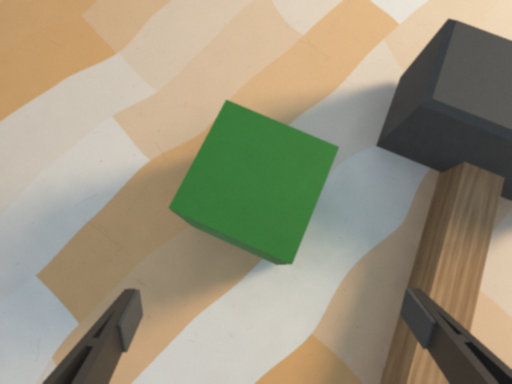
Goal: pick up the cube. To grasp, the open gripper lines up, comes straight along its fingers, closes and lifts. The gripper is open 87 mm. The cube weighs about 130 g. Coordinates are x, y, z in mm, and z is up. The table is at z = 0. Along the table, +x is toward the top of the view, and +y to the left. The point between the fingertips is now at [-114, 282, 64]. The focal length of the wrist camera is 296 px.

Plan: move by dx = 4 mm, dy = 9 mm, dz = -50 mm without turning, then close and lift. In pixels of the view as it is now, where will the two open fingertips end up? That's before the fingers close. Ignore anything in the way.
[159, 281] and [332, 281]

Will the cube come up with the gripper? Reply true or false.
false

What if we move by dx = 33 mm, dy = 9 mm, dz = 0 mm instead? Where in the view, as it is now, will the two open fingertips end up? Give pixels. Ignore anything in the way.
[126, 202] and [367, 204]

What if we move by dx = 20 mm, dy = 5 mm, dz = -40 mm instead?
[162, 248] and [343, 248]

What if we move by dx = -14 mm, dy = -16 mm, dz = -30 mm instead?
[201, 328] and [406, 327]

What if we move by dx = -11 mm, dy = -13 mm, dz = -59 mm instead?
[204, 311] and [370, 310]

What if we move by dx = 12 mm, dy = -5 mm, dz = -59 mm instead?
[190, 265] and [352, 264]

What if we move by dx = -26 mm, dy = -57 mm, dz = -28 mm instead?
[302, 360] and [509, 357]
